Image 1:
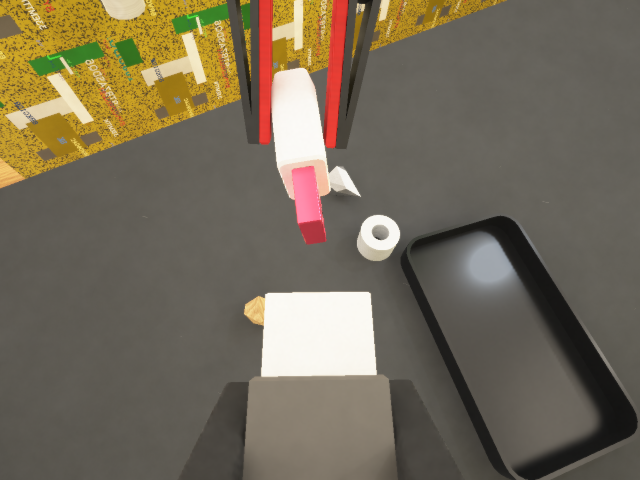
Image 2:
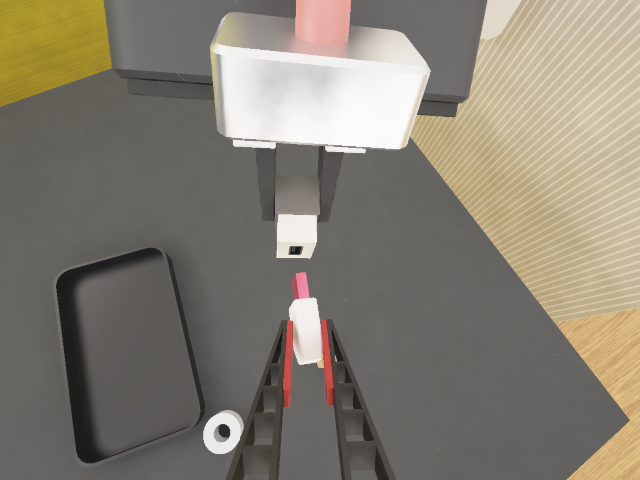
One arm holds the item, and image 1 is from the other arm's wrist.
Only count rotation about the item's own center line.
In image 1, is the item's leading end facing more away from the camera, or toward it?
toward

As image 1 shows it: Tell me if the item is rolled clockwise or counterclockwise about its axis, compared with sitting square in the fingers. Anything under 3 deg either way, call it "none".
counterclockwise
